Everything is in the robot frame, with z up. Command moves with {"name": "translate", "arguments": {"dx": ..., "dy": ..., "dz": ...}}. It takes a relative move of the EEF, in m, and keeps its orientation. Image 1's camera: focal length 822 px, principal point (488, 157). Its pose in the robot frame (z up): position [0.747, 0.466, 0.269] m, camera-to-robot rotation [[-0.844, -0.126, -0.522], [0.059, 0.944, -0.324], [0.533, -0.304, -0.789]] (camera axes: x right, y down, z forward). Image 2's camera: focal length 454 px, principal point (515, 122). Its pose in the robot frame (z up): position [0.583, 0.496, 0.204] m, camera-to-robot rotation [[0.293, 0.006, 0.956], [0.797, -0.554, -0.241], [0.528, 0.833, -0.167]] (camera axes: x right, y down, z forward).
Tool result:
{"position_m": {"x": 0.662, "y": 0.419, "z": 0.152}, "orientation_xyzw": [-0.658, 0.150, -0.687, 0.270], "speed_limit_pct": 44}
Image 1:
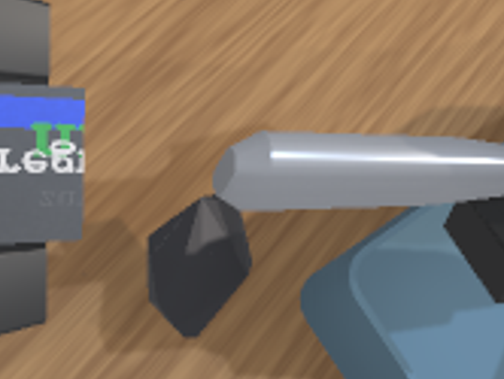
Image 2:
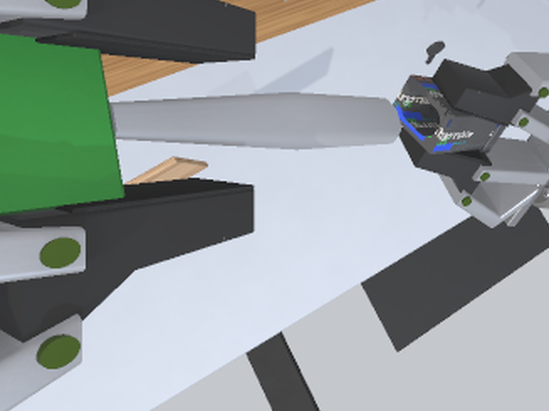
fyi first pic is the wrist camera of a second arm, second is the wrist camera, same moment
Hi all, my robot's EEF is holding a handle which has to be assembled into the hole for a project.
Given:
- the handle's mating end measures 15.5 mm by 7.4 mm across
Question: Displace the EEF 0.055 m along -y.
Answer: {"name": "translate", "arguments": {"dx": 0.000, "dy": -0.055, "dz": 0.000}}

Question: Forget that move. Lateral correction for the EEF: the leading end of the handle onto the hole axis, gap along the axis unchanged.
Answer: {"name": "translate", "arguments": {"dx": 0.001, "dy": -0.003, "dz": -0.005}}
